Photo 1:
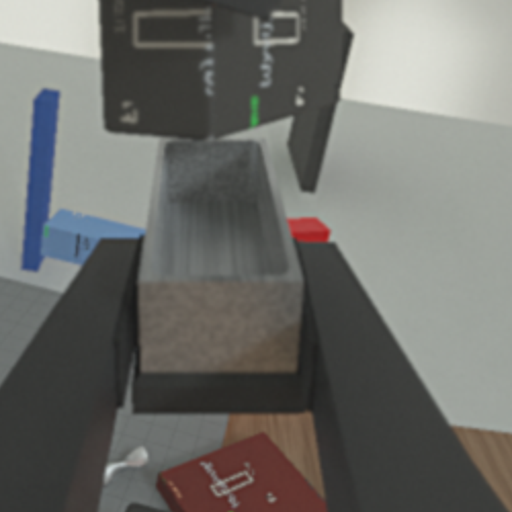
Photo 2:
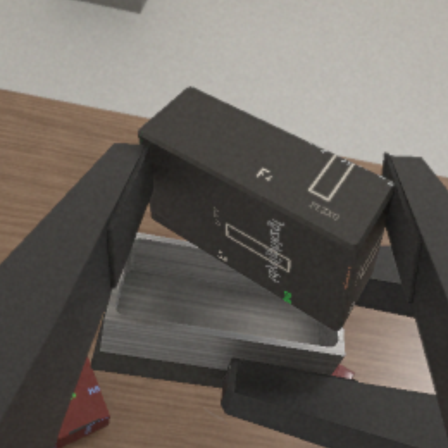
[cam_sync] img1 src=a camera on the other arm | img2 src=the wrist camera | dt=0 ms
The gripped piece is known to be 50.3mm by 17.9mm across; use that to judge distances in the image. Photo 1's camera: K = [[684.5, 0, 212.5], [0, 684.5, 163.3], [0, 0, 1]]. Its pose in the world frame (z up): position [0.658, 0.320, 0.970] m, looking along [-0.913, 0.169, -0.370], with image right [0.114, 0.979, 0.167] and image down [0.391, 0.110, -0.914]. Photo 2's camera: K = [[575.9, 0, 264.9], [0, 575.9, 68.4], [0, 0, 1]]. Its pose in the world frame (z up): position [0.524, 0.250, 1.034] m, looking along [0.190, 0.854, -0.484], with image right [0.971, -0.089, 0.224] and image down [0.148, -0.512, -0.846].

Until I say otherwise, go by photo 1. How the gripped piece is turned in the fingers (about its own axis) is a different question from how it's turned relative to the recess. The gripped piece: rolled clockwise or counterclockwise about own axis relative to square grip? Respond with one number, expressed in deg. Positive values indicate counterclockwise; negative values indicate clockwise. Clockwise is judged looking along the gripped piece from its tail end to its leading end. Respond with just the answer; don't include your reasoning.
-30.7
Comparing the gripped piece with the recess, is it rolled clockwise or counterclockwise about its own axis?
clockwise
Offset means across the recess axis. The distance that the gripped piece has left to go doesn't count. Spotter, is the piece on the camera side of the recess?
Yes
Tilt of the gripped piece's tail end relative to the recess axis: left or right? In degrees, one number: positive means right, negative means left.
-1.9
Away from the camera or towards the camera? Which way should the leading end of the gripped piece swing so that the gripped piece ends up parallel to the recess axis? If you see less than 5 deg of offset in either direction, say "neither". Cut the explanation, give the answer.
away
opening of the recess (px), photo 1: [215, 194]
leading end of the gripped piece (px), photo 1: [239, 115]
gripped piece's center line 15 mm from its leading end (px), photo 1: [239, 22]
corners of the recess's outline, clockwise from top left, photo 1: [165, 139], [260, 140], [291, 275], [149, 275]
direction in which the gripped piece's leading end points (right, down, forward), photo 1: [0.01, 0.98, 0.19]
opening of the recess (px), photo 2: [232, 290]
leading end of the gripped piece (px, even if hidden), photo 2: [258, 242]
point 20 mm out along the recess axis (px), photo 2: [250, 243]
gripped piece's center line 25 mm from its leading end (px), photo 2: [261, 171]
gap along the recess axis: 15.6 mm
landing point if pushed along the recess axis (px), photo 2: [243, 279]
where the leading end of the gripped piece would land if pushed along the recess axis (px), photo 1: [237, 201]
